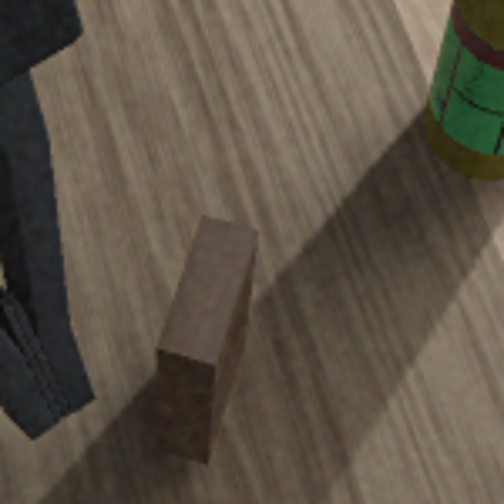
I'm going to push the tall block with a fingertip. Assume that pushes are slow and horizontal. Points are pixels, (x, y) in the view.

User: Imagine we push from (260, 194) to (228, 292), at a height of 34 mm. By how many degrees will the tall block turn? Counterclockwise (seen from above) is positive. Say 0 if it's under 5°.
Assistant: 0
